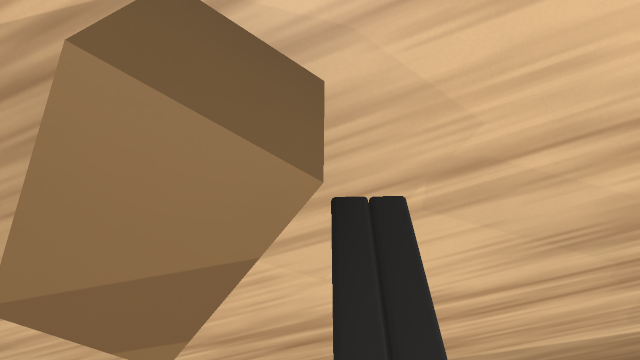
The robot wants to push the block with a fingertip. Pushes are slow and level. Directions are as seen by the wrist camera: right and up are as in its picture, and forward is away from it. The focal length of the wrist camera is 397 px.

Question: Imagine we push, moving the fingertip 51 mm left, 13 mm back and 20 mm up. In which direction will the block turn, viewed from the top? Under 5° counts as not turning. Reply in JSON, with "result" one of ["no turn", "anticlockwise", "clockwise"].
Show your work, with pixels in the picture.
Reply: The push goes from [366, 229] to [169, 156].
In the picture, it goes mostly left.
The center of mass is at [167, 189]. Projected to the push's height, it's at [156, 210].
The push's line passes above the center of mass.
Pushing left, above the center of mass, turns it counterclockwise.
Answer: {"result": "anticlockwise"}
